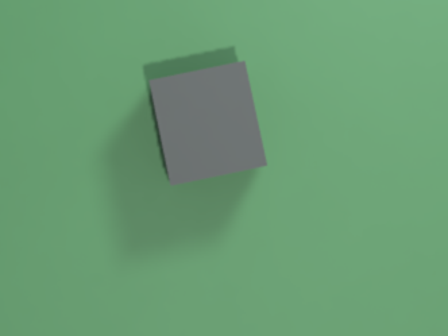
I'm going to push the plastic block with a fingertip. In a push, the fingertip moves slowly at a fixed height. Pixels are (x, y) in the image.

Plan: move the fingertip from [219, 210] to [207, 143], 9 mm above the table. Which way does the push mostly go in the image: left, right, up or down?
up

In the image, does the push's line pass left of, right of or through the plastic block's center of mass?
Through it

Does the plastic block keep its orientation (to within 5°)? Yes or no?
Yes
